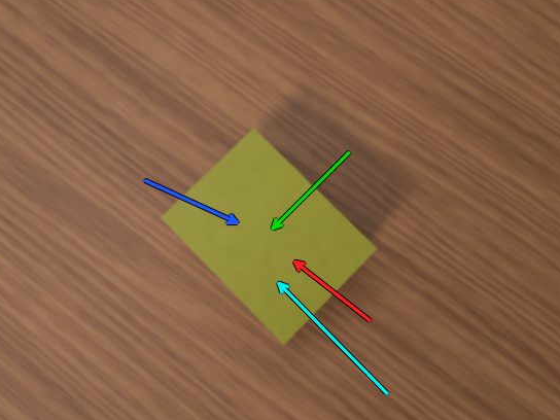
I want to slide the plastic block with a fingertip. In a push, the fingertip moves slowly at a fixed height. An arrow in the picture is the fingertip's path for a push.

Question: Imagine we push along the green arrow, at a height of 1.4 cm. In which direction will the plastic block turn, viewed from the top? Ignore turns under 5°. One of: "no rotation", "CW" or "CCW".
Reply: no rotation
